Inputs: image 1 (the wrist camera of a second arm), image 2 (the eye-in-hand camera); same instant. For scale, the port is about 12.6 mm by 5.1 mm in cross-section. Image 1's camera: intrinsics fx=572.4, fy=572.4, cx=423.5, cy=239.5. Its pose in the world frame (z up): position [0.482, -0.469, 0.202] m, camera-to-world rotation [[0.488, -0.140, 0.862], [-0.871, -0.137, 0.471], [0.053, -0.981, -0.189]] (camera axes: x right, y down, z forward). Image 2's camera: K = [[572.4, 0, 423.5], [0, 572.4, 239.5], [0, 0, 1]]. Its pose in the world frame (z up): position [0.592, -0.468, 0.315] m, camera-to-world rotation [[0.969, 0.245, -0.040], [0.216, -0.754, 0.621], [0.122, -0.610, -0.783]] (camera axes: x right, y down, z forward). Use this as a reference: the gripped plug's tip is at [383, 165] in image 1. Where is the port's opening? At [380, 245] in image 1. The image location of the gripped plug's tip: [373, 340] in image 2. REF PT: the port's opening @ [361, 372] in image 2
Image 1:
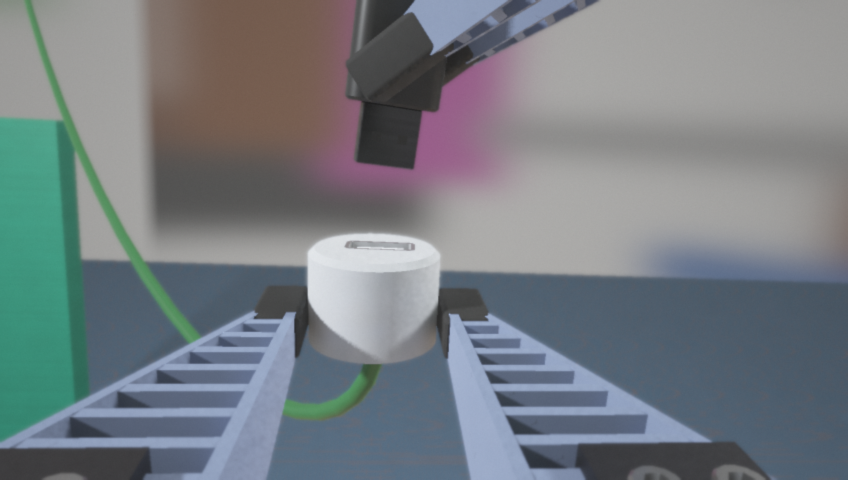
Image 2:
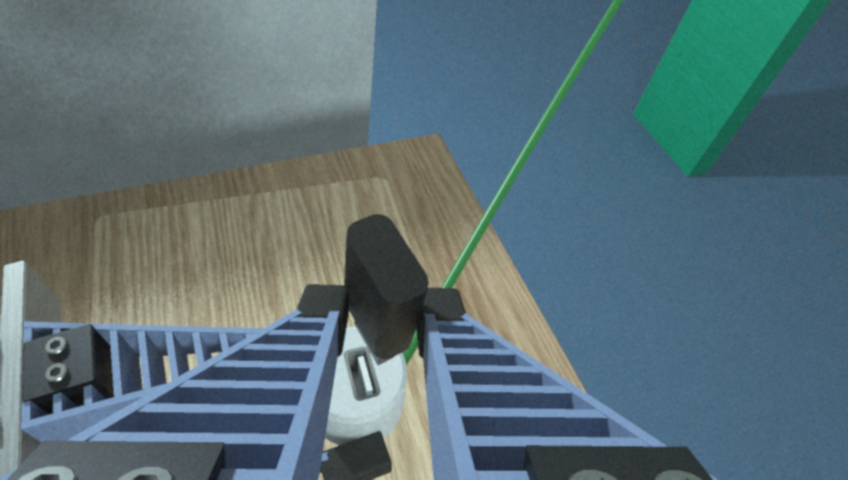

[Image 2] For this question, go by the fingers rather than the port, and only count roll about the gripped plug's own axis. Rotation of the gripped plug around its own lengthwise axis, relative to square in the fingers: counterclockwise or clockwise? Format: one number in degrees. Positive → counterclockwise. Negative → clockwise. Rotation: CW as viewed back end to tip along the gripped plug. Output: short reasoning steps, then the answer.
Across its tip, its midline runs from [365, 344] to [382, 336]
Square in the fingers, that would run from [364, 339] to [383, 340]
So it's rolled about 30° counterclockwise
Final answer: 30
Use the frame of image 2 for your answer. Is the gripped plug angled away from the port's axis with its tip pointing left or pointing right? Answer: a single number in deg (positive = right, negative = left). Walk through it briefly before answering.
Tip at [373, 340]
30 mm back along its center line: [383, 280]
If it were straight, that would be at [374, 267]
The difference has a component of 8.3 px right
At about 5.22 px/mm, that's 8.3 / 5.22 = 1.6 mm
Its back end leans asin(1.6 / 30) = 3° that way, so its tip points left
Final answer: -3
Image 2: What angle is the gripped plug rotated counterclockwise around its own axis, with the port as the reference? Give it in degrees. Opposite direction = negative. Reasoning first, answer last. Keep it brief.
Across its tip, its midline runs from [365, 344] to [382, 336]
Matched to the port, that would run from [364, 342] to [383, 338]
So it's rolled about 14° counterclockwise
Final answer: 14
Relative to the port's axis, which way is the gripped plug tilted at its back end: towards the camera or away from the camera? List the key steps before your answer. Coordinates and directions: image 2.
If it were straight, the gripped plug would be seen about 28° from end-on
It's seen about 22° from end-on
Its back end leans 28 - 22 = 6° towards the camera, so its tip points away from the camera
Final answer: towards
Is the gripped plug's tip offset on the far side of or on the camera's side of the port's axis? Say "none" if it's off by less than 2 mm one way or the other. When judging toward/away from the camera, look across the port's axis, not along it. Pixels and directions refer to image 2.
none
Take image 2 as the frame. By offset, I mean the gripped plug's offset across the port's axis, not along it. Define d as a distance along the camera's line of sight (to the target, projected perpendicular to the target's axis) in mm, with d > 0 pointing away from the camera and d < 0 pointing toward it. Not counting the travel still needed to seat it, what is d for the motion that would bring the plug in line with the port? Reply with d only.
-0.7
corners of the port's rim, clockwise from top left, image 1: [350, 241], [411, 243], [410, 250], [348, 247]
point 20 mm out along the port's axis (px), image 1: [382, 147]
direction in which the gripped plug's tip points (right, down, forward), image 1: [-0.15, 0.97, 0.20]
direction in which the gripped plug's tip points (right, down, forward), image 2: [-0.13, 0.53, 0.84]
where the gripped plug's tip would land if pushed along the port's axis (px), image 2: [373, 370]
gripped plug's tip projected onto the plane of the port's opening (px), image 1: [381, 242]
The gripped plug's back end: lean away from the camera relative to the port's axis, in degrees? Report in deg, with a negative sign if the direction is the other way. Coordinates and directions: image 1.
1
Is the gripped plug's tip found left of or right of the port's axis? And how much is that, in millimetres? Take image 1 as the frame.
right, 0.2 mm
